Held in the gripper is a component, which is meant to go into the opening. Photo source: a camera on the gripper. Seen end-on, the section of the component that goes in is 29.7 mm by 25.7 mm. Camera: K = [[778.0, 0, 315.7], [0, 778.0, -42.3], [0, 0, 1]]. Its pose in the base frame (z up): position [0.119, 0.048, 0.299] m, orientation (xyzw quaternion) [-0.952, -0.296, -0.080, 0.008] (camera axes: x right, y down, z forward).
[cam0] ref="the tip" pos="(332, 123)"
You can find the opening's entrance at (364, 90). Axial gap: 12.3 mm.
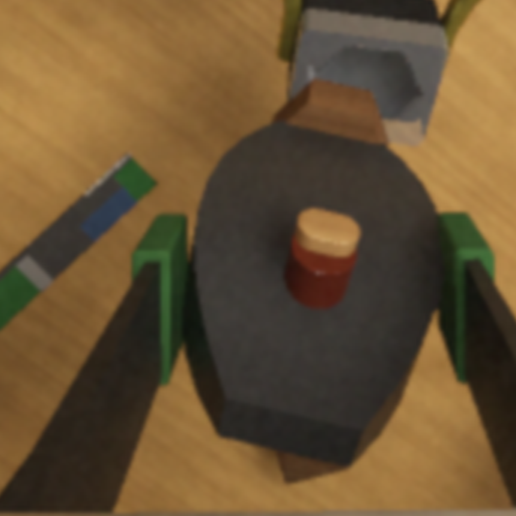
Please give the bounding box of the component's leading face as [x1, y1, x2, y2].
[280, 79, 384, 165]
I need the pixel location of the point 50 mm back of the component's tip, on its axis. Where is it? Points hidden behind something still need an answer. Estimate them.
(310, 279)
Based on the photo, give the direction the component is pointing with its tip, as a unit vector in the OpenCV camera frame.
[0.10, -0.41, 0.90]
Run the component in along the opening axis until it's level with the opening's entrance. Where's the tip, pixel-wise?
(331, 92)
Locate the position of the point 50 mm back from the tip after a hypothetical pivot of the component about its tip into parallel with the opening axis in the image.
(336, 295)
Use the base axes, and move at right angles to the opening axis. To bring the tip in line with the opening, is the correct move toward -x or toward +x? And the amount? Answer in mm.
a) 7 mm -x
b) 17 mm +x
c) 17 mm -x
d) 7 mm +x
d
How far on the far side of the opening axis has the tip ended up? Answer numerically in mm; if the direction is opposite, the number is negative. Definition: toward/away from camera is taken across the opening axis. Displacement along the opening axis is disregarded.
0
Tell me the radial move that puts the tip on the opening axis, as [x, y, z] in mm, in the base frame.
[6.9, 5.4, 1.7]
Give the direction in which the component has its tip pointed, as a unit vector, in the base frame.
[-0.02, 0.46, -0.89]
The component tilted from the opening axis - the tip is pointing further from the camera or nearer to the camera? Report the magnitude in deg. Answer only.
Further, 5°
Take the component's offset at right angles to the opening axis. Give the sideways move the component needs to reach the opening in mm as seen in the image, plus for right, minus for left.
+9 mm
